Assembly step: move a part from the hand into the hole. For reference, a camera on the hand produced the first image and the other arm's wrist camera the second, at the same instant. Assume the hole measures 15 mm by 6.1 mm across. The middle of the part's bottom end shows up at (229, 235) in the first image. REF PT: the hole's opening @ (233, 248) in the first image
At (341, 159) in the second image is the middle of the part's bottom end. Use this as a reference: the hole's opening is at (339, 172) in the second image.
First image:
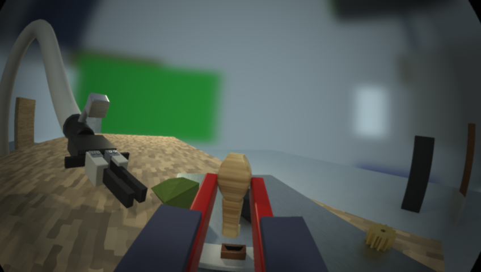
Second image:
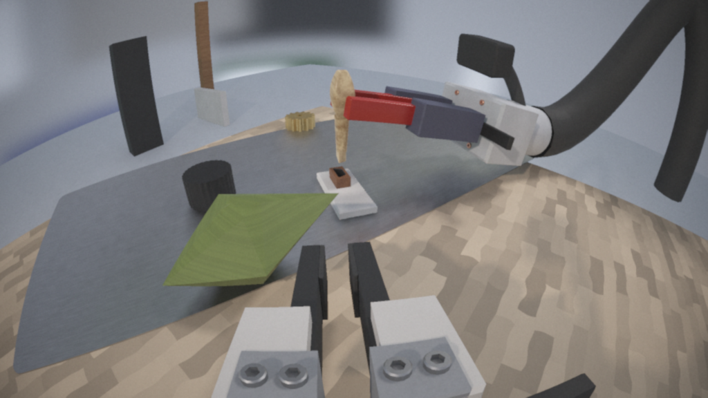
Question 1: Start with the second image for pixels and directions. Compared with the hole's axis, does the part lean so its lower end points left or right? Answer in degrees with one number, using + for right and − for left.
0
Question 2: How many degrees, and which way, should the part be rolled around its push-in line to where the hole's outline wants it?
10° counterclockwise.
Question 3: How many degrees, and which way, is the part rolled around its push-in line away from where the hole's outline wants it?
10° clockwise.
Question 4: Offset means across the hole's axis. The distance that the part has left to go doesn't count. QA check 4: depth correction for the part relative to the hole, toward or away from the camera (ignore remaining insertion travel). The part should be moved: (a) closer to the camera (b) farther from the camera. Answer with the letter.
b
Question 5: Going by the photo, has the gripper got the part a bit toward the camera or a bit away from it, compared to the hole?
A bit toward the camera, 4 mm.
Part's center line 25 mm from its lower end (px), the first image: (231, 208)
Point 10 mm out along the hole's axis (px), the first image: (234, 239)
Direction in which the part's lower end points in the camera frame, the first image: [-0.09, 0.99, 0.06]
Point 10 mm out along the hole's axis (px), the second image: (339, 160)
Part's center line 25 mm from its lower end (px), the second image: (341, 127)
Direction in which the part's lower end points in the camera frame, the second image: [-0.03, 0.85, 0.53]
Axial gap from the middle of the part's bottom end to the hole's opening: 13 mm
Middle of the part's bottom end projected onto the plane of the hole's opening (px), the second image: (341, 174)
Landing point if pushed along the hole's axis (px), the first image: (228, 247)
